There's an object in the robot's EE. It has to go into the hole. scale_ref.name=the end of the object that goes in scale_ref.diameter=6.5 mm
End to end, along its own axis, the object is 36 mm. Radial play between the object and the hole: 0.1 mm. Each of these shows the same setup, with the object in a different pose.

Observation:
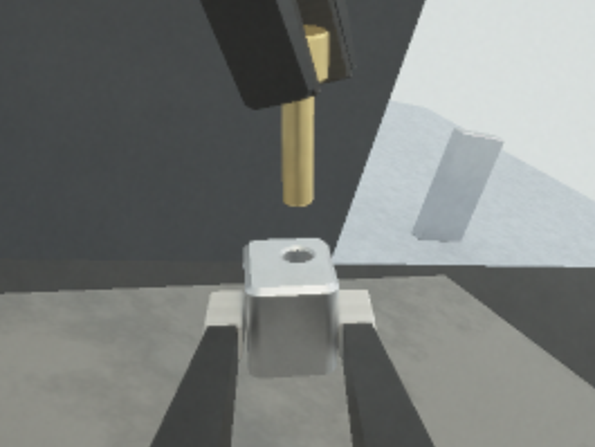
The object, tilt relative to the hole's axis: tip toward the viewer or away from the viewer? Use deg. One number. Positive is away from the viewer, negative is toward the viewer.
0

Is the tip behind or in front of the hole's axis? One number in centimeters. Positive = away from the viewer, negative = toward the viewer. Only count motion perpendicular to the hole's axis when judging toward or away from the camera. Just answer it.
0.00

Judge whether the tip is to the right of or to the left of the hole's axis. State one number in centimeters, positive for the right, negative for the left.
0.00

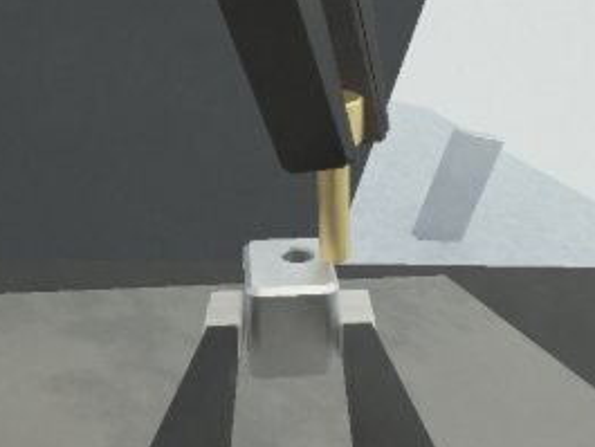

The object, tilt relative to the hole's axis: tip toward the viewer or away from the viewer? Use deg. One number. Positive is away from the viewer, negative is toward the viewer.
0

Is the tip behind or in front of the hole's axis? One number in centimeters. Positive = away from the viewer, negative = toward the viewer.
-0.25

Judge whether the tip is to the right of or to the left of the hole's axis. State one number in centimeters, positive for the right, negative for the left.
0.82

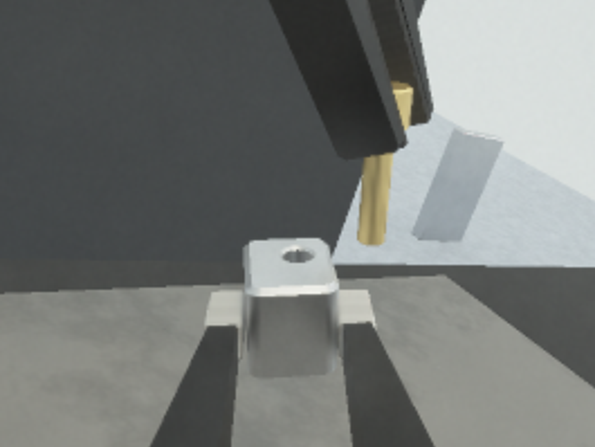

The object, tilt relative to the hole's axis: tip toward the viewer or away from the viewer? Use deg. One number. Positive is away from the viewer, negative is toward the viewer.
-5

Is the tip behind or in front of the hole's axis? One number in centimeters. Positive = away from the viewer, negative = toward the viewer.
0.66

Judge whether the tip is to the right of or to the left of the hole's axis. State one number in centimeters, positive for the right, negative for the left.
1.65

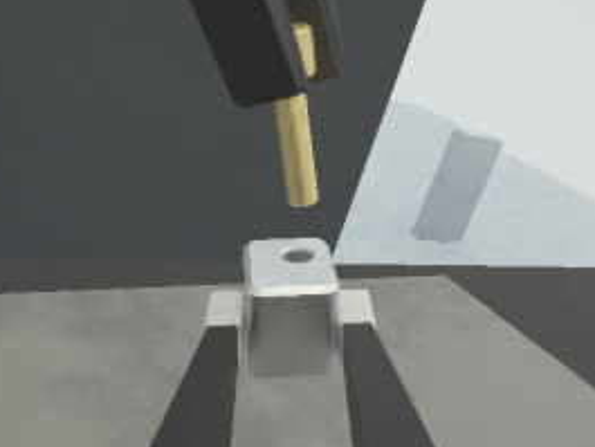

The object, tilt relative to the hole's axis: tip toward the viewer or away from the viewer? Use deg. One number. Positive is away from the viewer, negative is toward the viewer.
-2

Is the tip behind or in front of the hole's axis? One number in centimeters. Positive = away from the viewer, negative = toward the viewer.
-0.13

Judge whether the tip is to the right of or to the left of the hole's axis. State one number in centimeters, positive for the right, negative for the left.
0.12

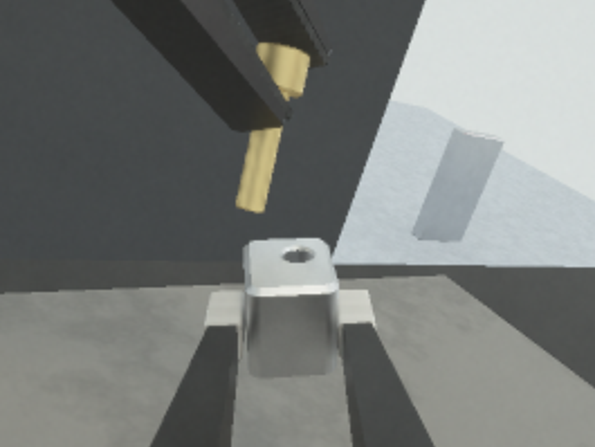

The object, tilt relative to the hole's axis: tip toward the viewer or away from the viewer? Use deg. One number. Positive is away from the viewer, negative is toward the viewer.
-23

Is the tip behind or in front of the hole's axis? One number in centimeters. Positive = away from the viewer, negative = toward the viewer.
0.49

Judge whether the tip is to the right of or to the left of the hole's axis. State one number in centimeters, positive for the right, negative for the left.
-1.06
